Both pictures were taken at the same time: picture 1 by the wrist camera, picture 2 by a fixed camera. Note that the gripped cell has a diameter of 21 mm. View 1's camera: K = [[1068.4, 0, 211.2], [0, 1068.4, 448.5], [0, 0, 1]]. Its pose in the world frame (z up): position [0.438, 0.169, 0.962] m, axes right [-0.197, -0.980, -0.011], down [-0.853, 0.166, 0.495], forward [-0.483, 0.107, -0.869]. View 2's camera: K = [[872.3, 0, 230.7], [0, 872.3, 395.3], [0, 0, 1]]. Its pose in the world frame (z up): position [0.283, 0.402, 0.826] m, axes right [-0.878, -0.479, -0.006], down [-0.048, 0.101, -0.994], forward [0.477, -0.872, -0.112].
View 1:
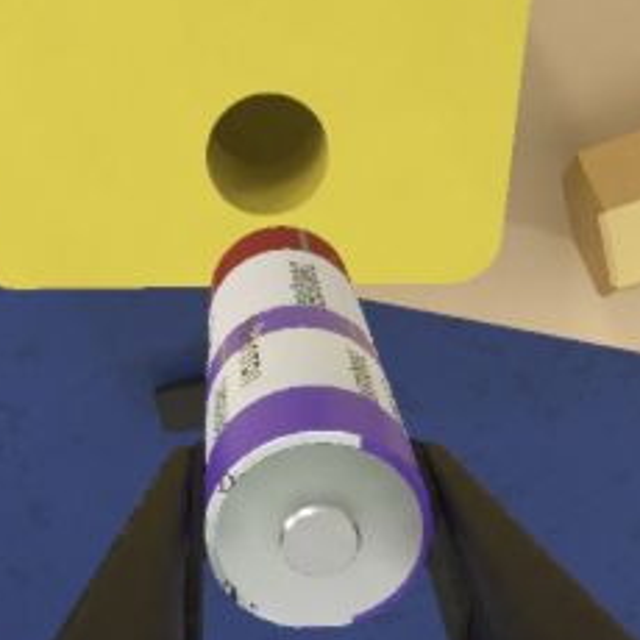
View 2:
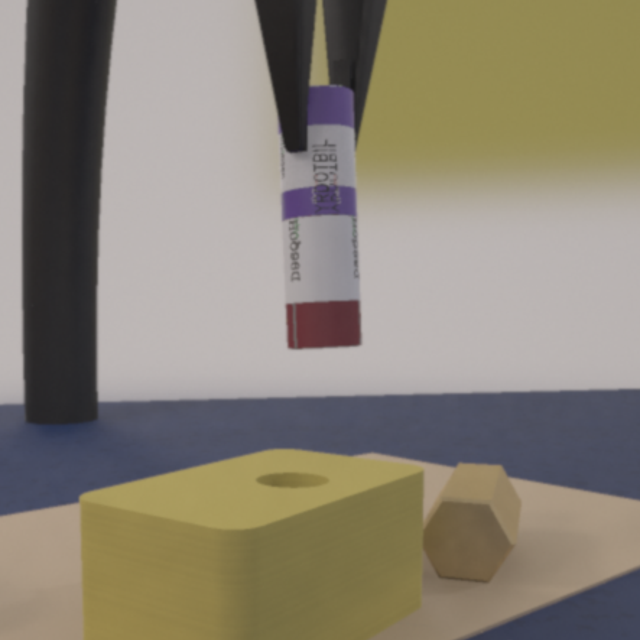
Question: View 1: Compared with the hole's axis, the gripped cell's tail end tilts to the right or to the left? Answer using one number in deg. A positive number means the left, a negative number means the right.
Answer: -1

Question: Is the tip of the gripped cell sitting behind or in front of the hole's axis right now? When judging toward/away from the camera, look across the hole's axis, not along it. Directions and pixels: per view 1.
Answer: behind

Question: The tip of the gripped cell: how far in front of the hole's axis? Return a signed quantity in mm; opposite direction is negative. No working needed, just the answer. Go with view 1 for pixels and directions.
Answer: -10.5

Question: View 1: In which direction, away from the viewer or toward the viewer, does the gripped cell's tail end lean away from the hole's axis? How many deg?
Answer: toward, 3°

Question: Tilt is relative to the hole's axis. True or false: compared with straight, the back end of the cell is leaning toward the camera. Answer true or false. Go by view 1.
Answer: true

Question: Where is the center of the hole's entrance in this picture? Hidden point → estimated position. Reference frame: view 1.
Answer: [267, 156]

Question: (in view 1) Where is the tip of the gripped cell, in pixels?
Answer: [279, 294]

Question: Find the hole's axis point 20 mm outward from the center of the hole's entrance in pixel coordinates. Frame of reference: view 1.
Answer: [271, 188]

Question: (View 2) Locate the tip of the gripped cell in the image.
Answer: [324, 347]

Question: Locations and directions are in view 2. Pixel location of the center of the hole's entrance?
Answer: [292, 479]

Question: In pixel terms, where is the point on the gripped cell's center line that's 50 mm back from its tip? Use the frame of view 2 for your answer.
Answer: [317, 168]

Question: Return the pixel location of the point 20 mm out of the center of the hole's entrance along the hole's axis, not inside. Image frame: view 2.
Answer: [292, 412]

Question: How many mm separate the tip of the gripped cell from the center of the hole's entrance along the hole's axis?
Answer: 39.3 mm

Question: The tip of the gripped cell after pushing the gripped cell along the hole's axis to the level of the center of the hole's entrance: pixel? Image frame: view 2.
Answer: [323, 484]

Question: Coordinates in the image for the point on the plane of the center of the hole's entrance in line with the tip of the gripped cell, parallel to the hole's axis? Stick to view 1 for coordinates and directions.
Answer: [270, 214]
